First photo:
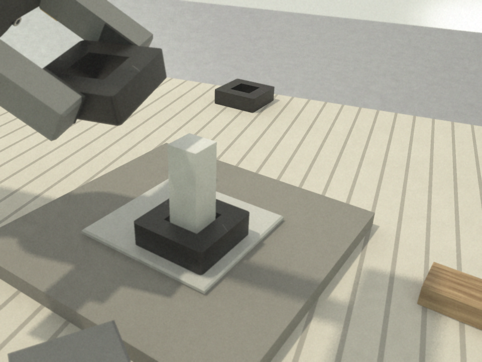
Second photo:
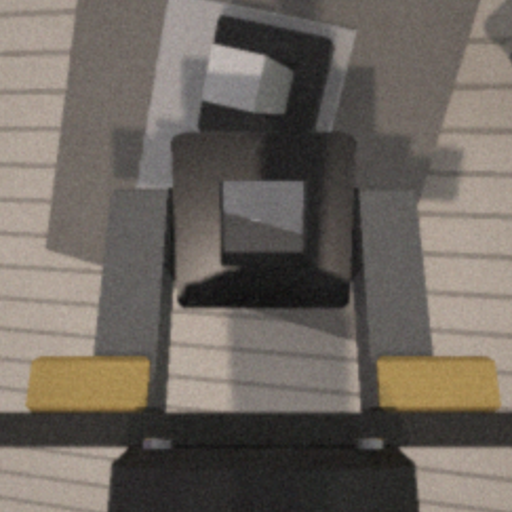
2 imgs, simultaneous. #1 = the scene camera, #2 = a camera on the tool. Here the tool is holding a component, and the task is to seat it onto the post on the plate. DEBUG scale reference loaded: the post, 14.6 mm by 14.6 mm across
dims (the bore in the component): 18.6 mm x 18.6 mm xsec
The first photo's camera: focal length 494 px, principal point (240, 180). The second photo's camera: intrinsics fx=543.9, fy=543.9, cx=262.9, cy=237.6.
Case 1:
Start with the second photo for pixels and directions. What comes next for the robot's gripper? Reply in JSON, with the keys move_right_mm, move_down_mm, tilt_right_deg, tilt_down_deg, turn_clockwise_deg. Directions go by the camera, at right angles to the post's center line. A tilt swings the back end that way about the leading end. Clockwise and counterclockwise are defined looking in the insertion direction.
{"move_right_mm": -12.4, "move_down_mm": -32.3, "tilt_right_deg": -12, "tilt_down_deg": -2, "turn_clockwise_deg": 13}
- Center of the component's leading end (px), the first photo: (103, 93)
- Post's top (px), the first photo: (192, 143)
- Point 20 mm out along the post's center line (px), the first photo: (191, 96)
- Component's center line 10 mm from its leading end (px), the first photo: (97, 70)
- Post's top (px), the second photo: (232, 78)
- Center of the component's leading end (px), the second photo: (263, 213)
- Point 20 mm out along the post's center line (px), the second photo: (210, 71)
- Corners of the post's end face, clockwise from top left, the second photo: (212, 43), (265, 55), (253, 112), (201, 99)
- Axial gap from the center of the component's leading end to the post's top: 20.2 mm
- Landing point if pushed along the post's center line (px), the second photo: (278, 201)
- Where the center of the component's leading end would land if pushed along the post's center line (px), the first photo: (108, 140)
